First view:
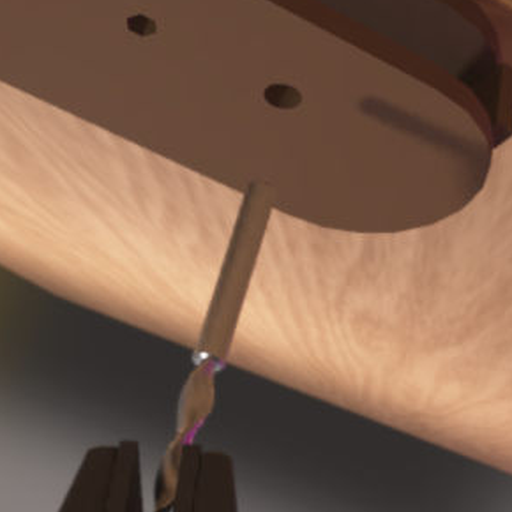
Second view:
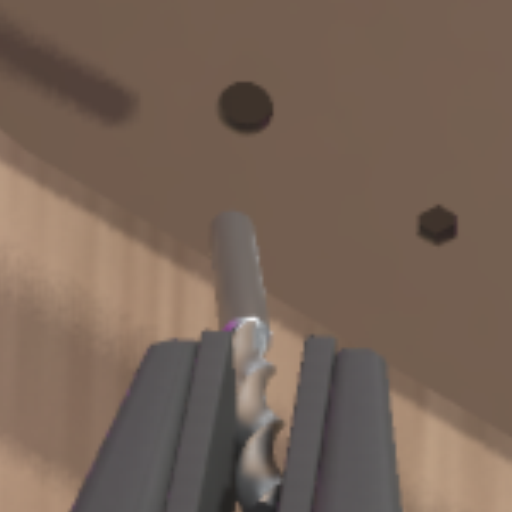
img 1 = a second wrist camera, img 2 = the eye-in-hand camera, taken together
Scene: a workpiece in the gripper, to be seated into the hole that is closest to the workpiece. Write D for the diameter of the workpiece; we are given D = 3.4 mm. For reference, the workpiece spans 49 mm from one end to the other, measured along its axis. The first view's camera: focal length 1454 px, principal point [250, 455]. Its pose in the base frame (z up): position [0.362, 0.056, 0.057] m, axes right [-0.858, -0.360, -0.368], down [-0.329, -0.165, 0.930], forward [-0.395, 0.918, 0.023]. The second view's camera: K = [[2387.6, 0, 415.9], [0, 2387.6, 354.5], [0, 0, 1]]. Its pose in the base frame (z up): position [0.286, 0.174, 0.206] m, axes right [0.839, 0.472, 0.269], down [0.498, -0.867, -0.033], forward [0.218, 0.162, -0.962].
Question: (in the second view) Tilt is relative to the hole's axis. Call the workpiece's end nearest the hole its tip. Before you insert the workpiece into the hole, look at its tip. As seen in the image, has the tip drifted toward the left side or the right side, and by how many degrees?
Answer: The left side, 5.7 degrees
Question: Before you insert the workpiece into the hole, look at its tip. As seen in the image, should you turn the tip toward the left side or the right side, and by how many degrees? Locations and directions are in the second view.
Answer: The right side, 5.7 degrees
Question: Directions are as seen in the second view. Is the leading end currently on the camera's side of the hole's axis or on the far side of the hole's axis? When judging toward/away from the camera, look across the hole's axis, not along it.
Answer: Far side
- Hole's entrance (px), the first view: [282, 96]
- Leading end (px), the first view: [262, 188]
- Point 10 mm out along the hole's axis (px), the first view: [269, 167]
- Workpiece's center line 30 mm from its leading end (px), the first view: [186, 433]
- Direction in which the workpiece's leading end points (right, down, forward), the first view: [0.25, -0.88, 0.40]
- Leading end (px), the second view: [231, 230]
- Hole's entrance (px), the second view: [244, 108]
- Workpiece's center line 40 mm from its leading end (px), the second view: [261, 457]
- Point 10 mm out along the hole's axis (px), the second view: [237, 146]
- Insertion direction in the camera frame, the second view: [-0.01, -0.38, 0.92]
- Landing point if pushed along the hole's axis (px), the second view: [243, 163]
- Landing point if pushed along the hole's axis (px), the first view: [283, 70]
